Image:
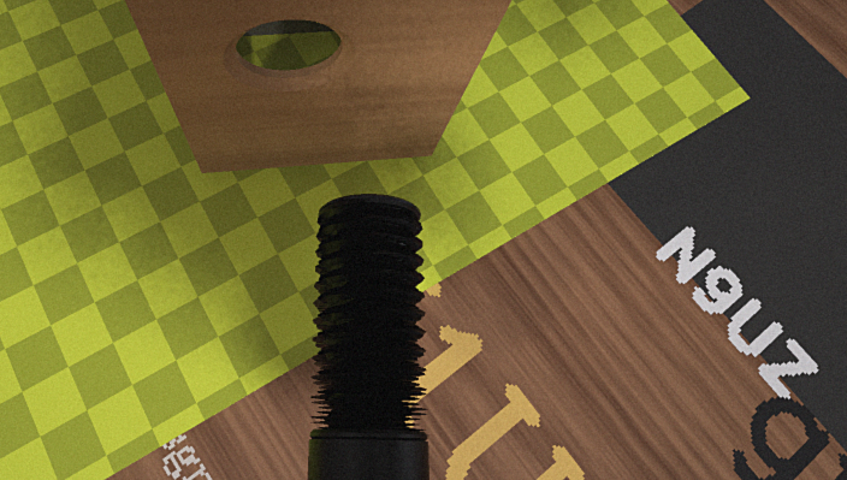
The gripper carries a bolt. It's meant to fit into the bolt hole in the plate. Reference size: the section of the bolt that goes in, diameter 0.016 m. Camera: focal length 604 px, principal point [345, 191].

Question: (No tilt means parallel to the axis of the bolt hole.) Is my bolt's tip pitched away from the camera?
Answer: Yes.
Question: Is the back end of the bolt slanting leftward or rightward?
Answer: It slants leftward.
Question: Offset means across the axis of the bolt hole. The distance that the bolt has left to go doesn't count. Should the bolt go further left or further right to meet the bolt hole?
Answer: left
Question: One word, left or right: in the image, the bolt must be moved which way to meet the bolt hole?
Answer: left
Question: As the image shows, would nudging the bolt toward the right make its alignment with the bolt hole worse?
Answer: Yes
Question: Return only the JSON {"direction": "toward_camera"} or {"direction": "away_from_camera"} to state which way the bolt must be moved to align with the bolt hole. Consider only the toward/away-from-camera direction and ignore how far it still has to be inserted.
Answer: {"direction": "toward_camera"}
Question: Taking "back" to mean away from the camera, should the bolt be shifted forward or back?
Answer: forward
